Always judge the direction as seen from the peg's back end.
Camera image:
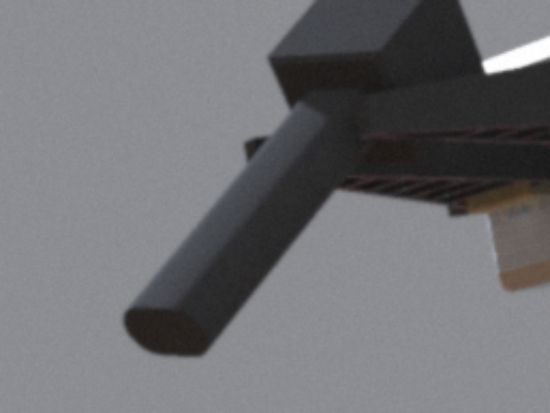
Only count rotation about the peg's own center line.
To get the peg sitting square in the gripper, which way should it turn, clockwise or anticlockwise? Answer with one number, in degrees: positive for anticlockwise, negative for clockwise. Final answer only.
-17
